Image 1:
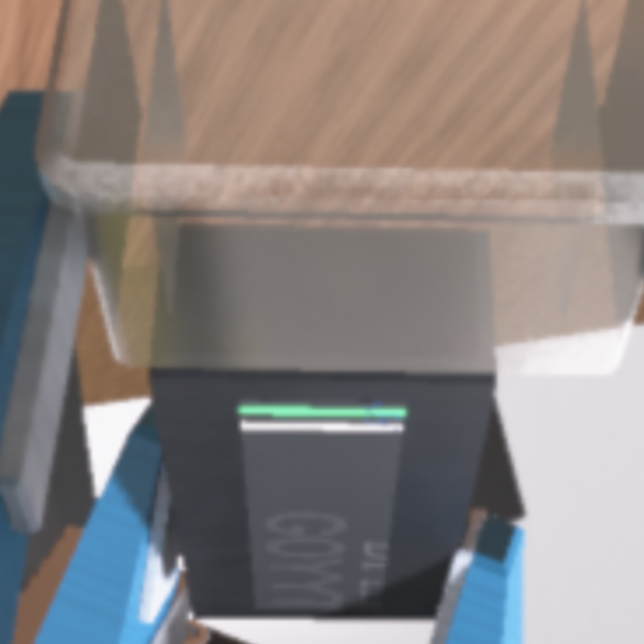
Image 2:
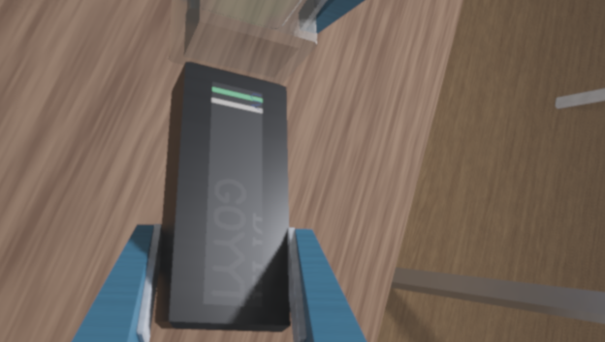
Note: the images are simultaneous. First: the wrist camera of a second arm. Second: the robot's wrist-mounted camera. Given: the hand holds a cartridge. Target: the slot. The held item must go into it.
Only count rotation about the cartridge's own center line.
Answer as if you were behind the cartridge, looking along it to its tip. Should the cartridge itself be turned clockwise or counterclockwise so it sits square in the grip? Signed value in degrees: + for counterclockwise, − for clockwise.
21
